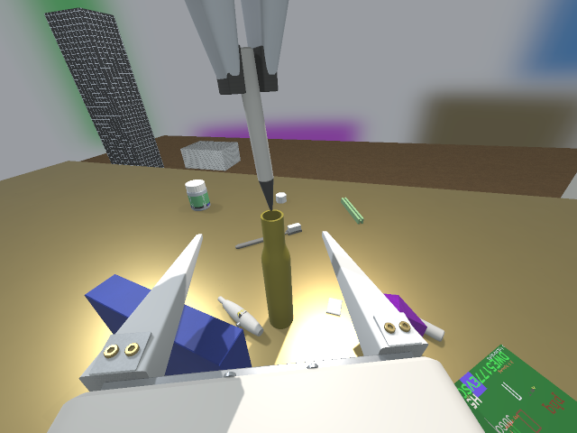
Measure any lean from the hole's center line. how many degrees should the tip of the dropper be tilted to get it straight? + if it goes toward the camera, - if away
-2°

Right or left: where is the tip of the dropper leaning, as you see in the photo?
right
